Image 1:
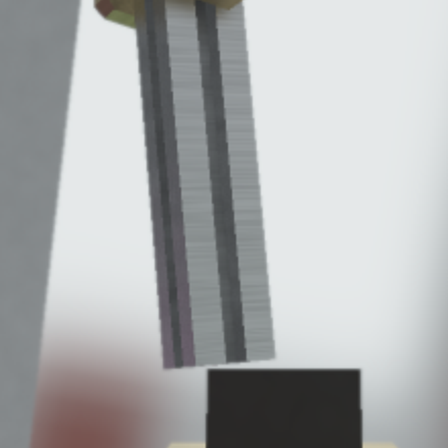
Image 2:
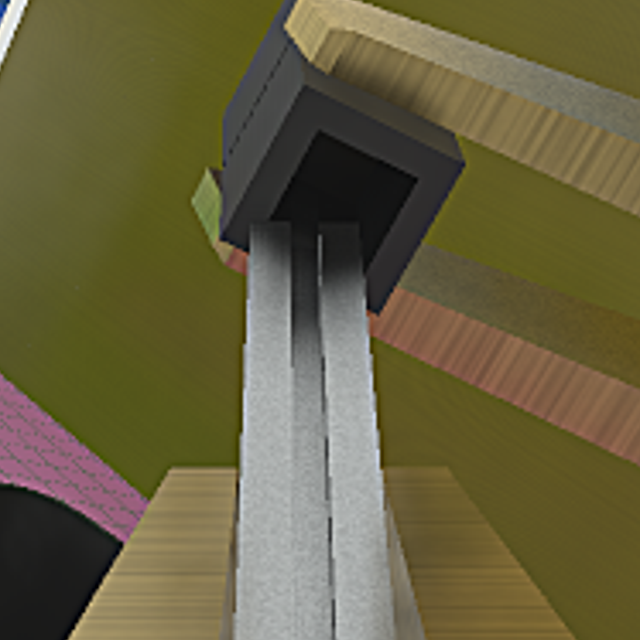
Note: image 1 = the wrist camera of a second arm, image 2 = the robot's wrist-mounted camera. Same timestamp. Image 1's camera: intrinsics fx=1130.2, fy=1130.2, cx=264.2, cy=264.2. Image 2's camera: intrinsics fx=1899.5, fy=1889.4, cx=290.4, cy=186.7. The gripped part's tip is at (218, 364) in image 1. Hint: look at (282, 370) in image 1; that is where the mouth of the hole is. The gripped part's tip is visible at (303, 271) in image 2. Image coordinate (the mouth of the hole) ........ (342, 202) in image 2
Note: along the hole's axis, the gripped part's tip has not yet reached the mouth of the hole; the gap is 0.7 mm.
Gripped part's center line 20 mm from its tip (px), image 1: (204, 195)
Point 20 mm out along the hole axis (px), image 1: (282, 201)
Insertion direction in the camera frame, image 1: [0.00, 0.99, -0.11]
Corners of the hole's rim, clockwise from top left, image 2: (318, 129), (419, 178), (365, 273), (265, 225)
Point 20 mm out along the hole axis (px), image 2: (354, 278)
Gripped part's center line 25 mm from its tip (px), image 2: (306, 404)
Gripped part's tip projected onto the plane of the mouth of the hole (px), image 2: (302, 268)
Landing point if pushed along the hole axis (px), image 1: (218, 370)
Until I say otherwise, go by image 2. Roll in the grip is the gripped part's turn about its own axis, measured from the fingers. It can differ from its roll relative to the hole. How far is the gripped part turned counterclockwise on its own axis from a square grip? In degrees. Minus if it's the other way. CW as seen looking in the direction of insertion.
-1.2
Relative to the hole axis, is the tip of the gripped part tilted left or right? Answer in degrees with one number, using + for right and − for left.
1.8
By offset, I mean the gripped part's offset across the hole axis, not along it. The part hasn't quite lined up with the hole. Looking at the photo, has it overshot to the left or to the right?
It has overshot to the left.
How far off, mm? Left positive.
4.4 mm
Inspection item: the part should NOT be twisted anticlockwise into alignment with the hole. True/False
True
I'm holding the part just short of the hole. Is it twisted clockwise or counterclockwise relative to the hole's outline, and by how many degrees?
Counterclockwise, 26.2 degrees.
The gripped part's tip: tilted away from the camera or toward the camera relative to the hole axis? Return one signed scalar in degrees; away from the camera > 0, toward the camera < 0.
-5.1
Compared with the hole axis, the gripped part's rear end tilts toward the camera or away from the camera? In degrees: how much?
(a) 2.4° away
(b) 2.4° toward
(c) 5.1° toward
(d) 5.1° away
d
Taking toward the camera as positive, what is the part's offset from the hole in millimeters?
-6.1 mm
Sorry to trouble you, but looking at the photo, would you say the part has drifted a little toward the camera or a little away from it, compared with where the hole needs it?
away
